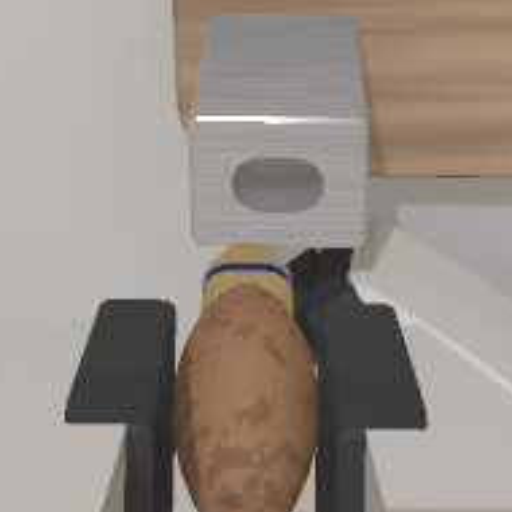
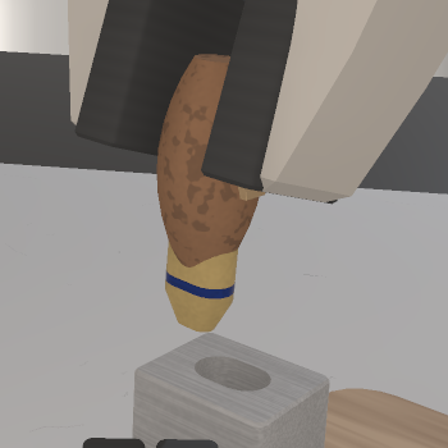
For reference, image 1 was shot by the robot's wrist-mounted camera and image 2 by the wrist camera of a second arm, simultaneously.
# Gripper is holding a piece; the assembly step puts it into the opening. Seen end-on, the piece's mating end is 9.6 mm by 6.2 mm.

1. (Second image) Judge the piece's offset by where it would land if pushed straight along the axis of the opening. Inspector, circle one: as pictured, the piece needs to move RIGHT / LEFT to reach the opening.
Right
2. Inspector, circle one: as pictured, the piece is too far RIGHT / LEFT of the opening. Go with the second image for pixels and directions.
Left
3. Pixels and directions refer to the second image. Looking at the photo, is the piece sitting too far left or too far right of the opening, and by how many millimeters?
Too far left, 5.1 mm
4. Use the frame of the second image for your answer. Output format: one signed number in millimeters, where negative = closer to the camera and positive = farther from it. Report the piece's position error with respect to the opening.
-1.8
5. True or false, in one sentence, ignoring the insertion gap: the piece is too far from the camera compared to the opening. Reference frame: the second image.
False, it is not too far from the camera.
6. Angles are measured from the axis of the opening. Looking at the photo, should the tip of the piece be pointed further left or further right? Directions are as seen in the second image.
It should be pointed further right.
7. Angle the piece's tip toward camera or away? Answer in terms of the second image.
toward
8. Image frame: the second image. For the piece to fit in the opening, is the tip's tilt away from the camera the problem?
Yes
